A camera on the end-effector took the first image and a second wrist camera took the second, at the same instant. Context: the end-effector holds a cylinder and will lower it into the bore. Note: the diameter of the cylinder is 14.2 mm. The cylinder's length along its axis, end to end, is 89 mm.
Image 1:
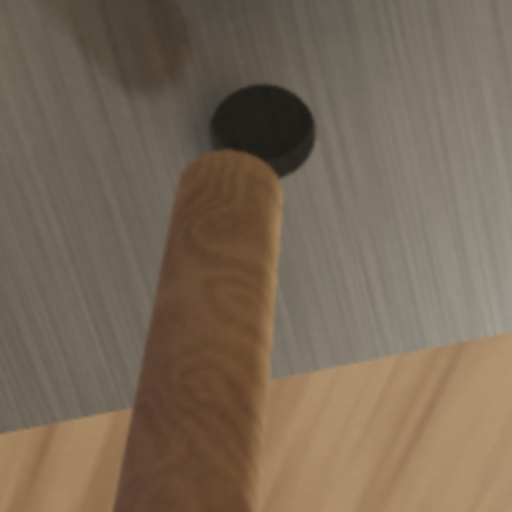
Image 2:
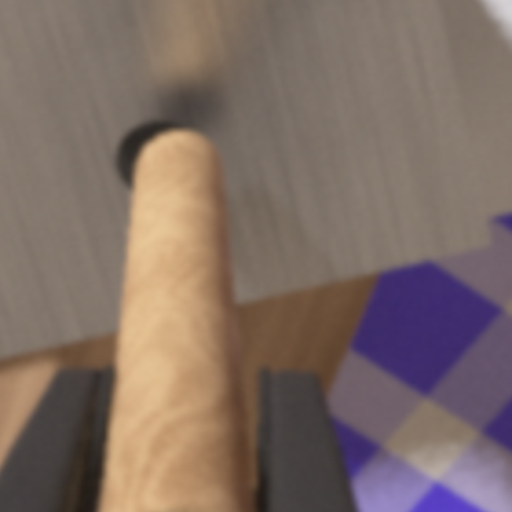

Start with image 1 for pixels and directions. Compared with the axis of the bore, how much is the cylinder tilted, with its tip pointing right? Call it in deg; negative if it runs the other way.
3.6
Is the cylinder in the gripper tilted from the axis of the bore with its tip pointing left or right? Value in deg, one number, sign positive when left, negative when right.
-3.6
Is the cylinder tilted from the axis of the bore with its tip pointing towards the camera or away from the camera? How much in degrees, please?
8.2° towards
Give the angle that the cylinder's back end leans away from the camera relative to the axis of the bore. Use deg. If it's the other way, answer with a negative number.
8.2
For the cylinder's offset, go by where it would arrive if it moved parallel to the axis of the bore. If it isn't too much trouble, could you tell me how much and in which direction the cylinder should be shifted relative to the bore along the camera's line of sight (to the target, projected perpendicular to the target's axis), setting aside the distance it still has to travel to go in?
3.9 mm toward the camera
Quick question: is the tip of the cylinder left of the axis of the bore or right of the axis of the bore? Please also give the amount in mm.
4.4 mm left
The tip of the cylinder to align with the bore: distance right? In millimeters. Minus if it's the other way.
4.4
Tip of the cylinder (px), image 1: (229, 194)
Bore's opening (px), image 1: (262, 133)
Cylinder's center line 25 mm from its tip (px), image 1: (212, 317)
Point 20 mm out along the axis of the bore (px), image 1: (263, 199)
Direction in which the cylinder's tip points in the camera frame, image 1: [0.09, -0.55, 0.83]
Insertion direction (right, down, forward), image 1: [0.02, -0.42, 0.91]
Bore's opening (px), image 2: (158, 160)
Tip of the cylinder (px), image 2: (180, 173)
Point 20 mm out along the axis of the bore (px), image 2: (148, 226)
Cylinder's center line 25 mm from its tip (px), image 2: (179, 243)
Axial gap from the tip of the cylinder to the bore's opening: 11.1 mm
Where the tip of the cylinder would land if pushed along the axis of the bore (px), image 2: (184, 139)
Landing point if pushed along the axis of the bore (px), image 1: (230, 158)
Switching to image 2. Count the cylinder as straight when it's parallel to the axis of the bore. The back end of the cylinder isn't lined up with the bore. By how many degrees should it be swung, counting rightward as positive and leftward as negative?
-2.5°
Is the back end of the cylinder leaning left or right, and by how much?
Right, 2.5°
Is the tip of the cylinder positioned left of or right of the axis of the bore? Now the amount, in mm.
3.9 mm right
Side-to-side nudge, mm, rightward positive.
-3.9 mm
